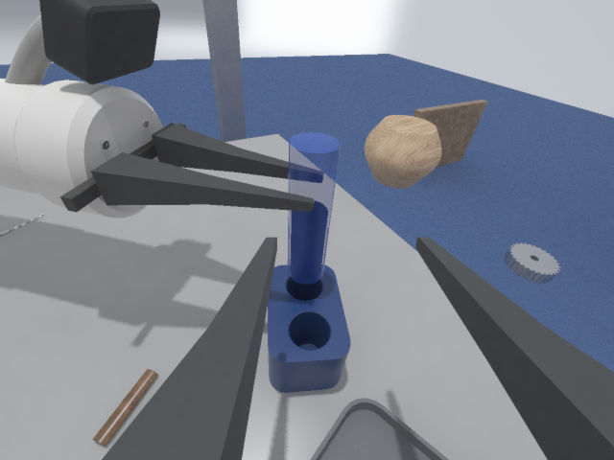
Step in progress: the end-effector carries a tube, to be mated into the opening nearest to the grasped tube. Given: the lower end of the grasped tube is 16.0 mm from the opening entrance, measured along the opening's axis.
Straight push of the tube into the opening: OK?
Yes. It's lined up and straight, so slide it straight in.

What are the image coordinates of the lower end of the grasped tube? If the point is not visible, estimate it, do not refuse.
(305, 270)

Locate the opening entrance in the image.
(304, 284)

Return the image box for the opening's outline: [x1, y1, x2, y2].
[286, 271, 322, 299]

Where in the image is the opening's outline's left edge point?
(286, 283)

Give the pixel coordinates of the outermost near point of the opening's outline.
(303, 299)

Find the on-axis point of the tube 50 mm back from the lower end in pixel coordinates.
(309, 215)

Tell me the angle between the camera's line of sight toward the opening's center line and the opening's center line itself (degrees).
39°

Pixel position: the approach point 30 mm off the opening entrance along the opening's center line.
(307, 257)

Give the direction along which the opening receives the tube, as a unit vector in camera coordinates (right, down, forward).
[-0.07, 0.76, 0.65]

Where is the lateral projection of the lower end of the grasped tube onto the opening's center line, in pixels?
(305, 270)

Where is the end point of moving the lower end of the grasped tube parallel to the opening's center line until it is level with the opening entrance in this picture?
(304, 284)
